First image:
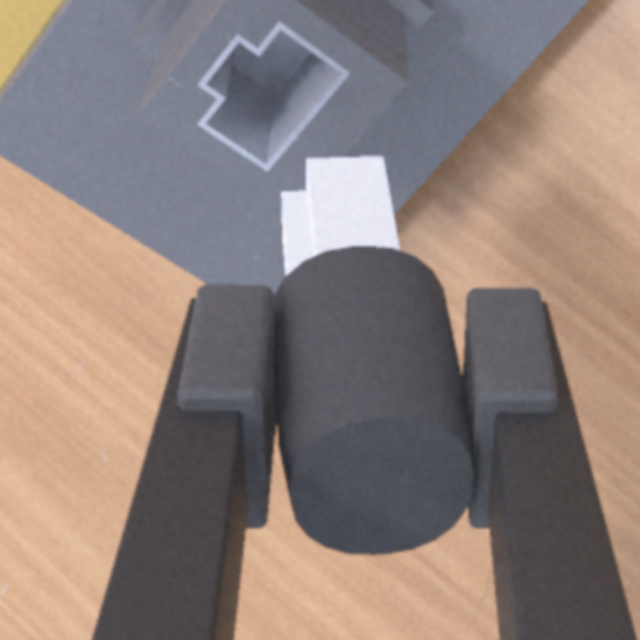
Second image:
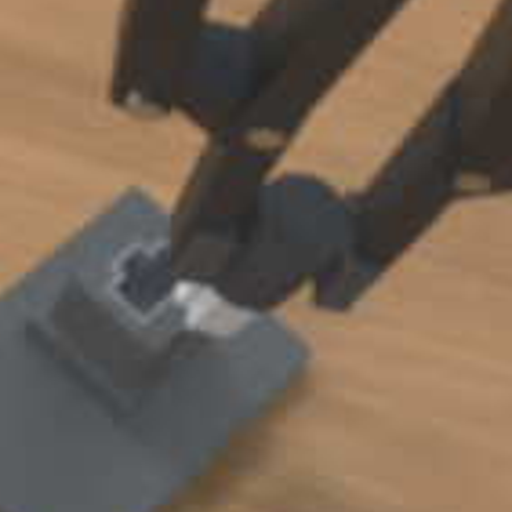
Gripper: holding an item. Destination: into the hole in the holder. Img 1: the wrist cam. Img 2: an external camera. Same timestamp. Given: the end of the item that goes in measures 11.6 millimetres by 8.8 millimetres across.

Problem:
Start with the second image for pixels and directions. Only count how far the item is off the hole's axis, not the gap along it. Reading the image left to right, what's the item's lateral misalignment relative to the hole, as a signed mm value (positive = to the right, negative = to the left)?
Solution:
+6.9 mm

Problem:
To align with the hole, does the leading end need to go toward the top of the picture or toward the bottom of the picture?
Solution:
up

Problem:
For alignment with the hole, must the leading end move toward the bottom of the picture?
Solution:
no

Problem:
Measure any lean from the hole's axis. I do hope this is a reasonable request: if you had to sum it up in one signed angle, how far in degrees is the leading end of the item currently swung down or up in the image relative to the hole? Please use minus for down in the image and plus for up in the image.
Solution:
+4.3°

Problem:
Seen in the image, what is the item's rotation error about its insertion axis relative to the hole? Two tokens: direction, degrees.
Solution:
anticlockwise 37.3

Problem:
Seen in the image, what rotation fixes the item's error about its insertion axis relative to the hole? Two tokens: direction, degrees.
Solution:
clockwise 37.3

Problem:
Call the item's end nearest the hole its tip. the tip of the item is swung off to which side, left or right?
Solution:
left

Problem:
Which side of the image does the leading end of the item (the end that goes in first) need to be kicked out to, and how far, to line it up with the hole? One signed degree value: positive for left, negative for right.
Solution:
-5.6°
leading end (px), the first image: (344, 211)
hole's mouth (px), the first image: (273, 98)
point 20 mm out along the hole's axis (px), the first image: (258, 206)
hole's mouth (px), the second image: (153, 280)
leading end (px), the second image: (211, 296)
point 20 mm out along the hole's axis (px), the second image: (189, 225)
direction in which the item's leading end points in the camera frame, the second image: [-0.55, 0.36, 0.75]
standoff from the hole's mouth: 10.1 mm
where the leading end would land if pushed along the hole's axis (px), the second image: (192, 323)
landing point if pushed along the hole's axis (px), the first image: (346, 158)

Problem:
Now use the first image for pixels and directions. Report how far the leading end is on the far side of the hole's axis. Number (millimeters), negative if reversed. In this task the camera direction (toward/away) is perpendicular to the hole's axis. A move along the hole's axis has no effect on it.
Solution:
5.4
